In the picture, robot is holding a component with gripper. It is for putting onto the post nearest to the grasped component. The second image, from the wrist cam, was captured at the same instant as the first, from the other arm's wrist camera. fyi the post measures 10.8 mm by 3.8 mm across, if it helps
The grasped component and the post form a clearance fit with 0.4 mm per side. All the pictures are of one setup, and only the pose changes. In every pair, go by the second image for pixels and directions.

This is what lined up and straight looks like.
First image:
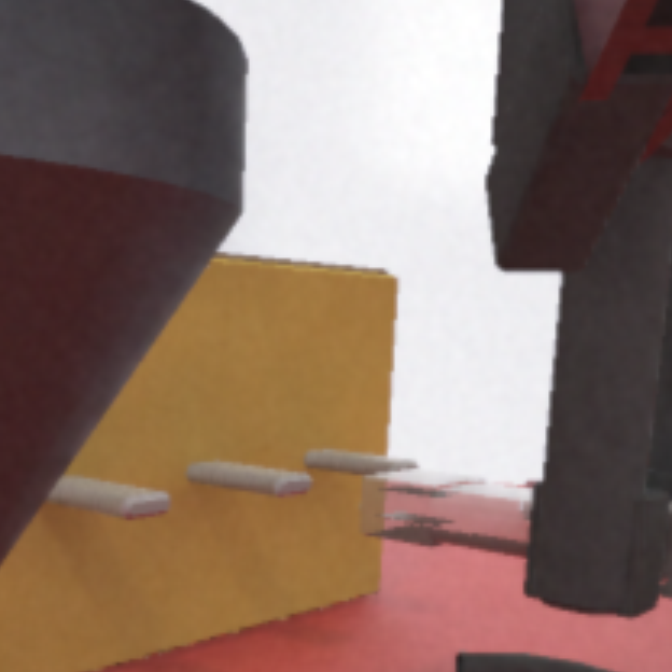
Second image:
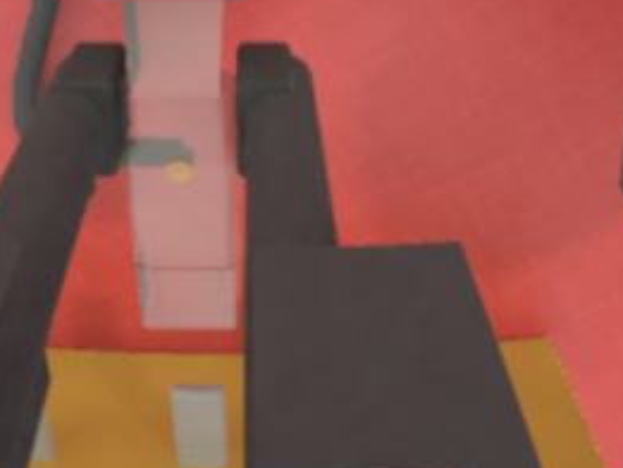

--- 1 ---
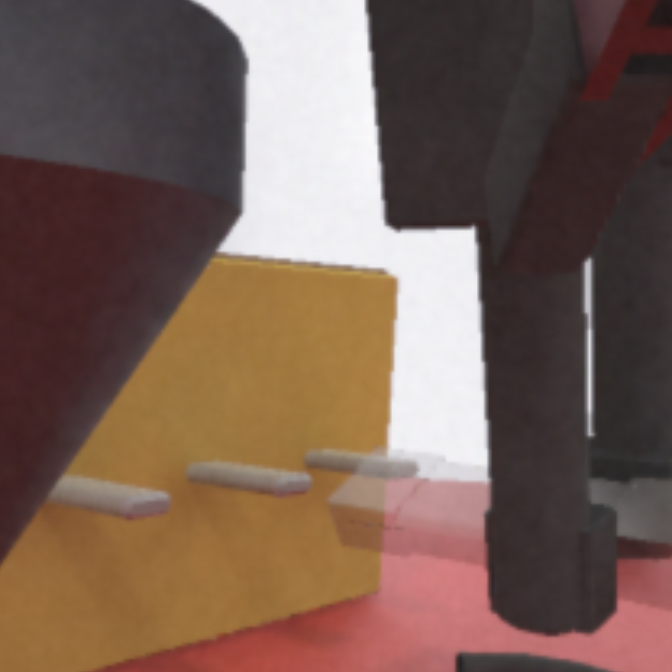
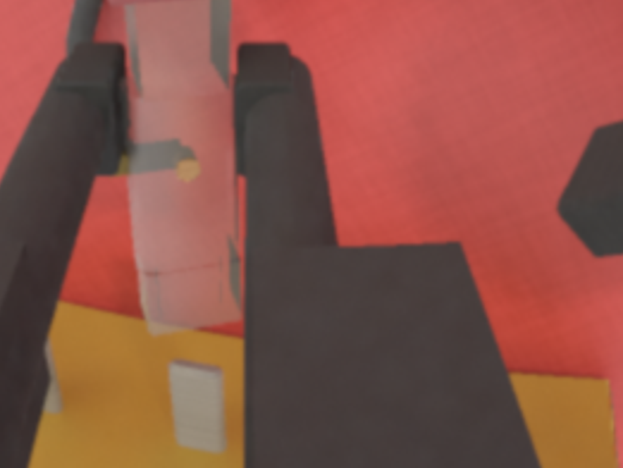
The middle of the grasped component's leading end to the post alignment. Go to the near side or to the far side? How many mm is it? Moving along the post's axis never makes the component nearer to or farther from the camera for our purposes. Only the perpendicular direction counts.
0.1 mm to the far side

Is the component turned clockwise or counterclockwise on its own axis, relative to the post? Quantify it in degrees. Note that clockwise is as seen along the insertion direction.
31° counterclockwise
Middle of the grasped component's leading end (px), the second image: (191,311)
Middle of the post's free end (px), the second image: (195,365)

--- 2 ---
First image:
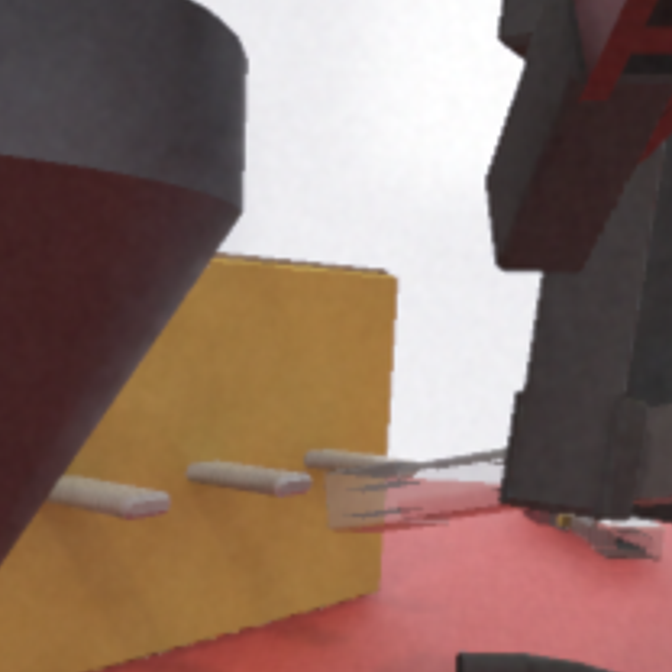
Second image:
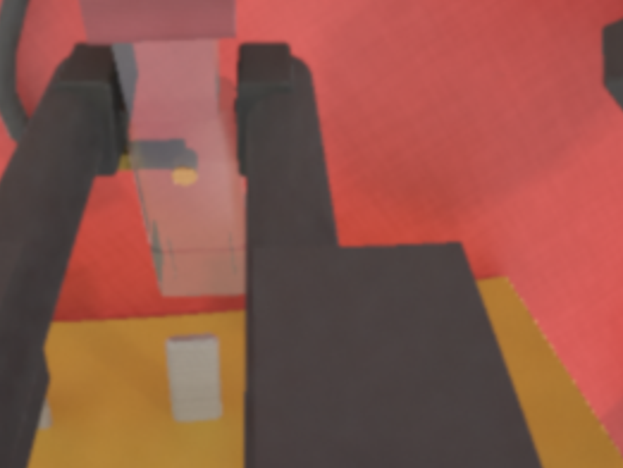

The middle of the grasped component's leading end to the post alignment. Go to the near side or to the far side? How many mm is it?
1.1 mm to the near side

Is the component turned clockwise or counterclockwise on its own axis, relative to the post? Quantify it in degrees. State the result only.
8° clockwise
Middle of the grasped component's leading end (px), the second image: (205,275)
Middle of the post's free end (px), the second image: (191,337)

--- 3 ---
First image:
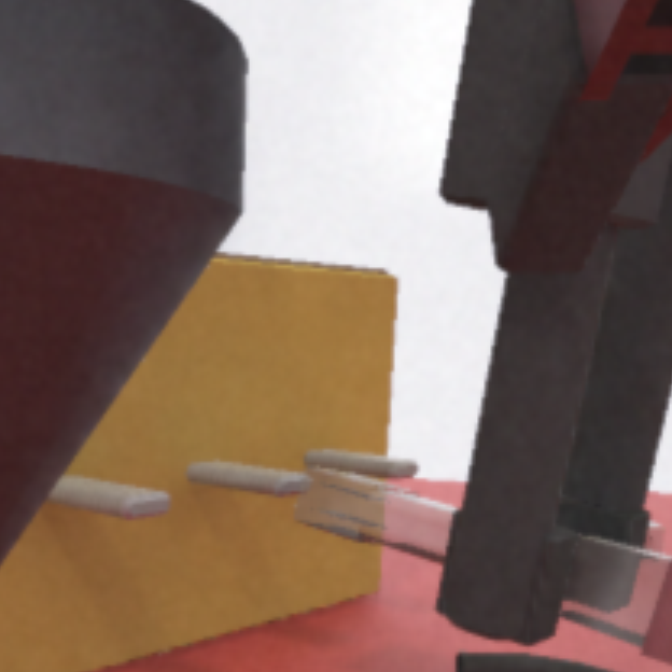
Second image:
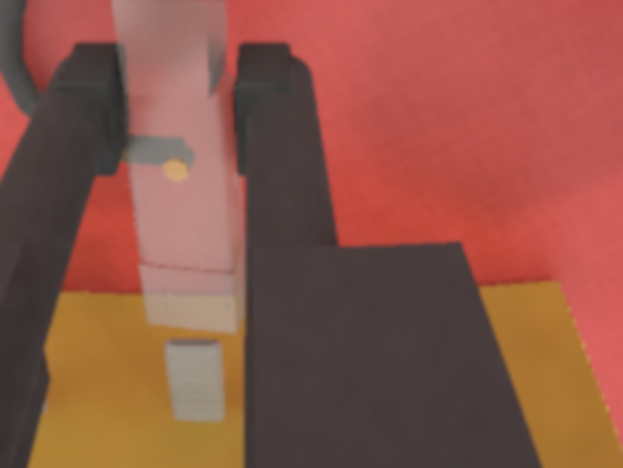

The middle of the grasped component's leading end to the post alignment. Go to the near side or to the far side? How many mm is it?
0.7 mm to the near side

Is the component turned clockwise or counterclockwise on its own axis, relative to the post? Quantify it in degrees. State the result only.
11° clockwise
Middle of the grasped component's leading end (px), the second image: (197,312)
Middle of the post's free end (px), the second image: (192,342)
